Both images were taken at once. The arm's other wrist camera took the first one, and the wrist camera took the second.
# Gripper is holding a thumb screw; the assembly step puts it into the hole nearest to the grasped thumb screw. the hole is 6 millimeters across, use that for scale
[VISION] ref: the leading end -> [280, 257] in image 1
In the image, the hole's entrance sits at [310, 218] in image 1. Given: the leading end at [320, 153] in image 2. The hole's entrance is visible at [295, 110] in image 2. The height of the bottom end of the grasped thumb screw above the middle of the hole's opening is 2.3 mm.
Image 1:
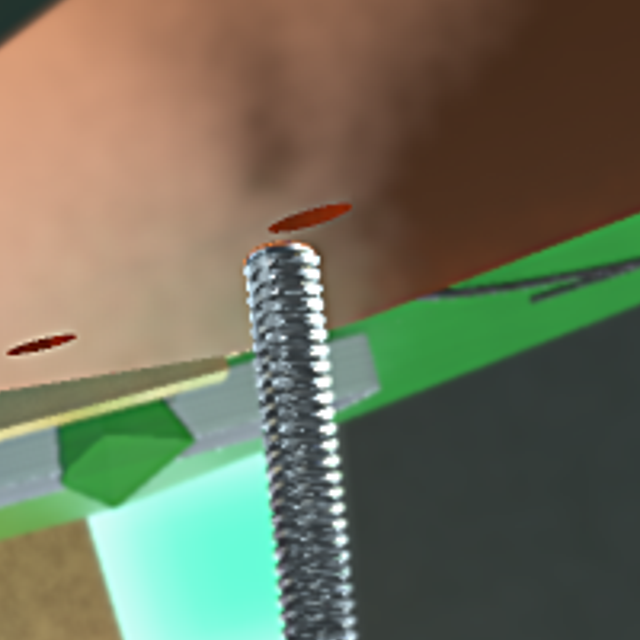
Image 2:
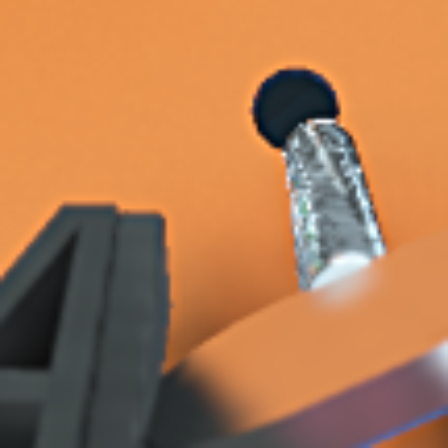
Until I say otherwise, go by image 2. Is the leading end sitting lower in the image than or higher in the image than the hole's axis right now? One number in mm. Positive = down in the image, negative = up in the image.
3.3

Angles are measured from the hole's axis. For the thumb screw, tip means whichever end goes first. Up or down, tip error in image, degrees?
Up 20.0°

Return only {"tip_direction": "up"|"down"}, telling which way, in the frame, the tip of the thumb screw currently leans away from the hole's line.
{"tip_direction": "up"}

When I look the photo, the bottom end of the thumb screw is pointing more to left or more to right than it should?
left

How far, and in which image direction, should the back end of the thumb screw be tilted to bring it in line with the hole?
3.3° to the left
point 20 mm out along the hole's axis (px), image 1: [385, 505]
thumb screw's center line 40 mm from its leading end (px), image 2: [361, 356]
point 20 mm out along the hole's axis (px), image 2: [287, 63]
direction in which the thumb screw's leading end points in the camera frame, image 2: [-0.06, -0.29, 0.95]
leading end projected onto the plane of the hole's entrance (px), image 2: [320, 157]
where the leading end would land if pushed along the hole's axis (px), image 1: [271, 221]

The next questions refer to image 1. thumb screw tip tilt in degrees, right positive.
8.6

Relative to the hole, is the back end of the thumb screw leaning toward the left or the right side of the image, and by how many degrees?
Toward the left side, 8.6 degrees

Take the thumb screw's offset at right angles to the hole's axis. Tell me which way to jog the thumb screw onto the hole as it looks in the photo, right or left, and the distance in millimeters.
Right, 2.6 millimeters
